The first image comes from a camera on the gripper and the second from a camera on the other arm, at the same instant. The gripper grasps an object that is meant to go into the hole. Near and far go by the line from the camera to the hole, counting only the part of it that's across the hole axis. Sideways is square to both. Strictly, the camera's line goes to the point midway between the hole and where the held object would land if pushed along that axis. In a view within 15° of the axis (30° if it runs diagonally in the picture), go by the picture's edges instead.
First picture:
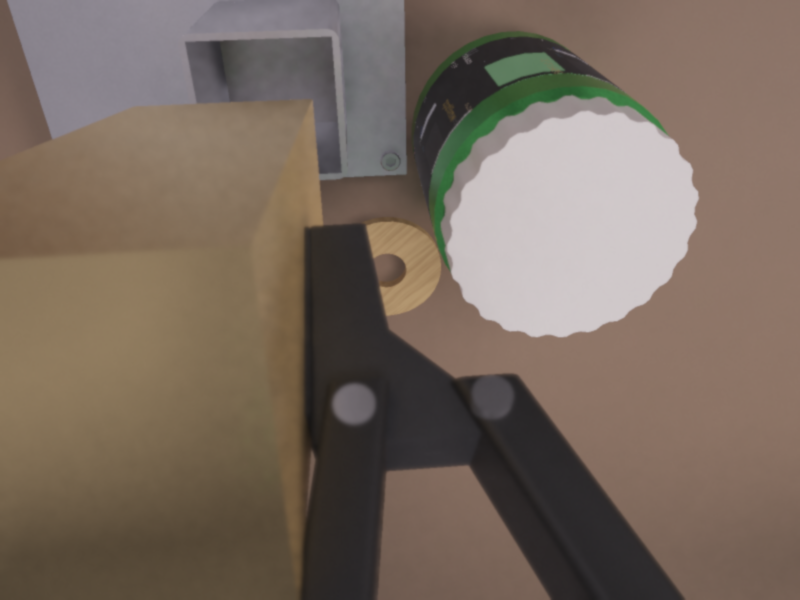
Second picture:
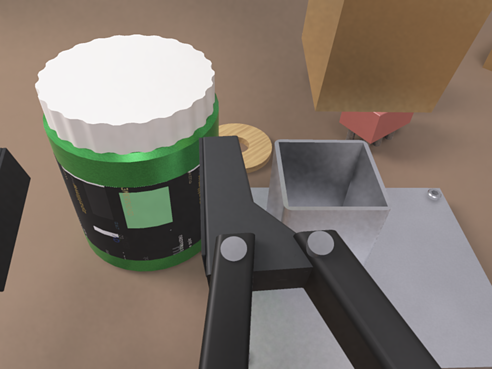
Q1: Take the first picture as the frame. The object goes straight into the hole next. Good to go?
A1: No. Tilt the object's tail end 4 degrees to the right and 9 degrees further from the camera, pivoting on its tip. Move the object 2 mm to the right and 5 mm nearer to the camera. Then slide it straight in.
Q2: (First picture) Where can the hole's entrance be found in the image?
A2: [268, 111]
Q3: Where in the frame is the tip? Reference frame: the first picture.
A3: [235, 189]
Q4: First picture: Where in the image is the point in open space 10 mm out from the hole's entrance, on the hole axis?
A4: [264, 124]
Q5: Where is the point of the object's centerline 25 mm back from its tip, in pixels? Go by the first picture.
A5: [212, 225]
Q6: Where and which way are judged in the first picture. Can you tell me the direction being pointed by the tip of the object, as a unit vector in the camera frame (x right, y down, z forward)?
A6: [-0.08, -0.40, 0.91]
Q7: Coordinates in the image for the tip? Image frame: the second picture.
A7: [361, 72]
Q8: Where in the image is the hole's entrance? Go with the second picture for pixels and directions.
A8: [329, 171]
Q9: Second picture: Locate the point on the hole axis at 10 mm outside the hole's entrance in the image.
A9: [334, 151]
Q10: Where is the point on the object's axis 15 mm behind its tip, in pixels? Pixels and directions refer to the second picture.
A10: [377, 29]
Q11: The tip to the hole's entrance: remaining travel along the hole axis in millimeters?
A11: 38 mm
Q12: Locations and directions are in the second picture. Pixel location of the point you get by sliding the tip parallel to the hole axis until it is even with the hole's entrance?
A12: [336, 164]
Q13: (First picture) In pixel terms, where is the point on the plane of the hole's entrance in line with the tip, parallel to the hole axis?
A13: [256, 127]
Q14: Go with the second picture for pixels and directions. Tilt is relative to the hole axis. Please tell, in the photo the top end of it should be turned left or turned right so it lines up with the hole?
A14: left
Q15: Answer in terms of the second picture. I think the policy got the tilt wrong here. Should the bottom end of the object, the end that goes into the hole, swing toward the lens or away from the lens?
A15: toward
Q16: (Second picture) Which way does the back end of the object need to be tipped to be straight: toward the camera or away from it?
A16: The back end needs to be tipped away from the camera.
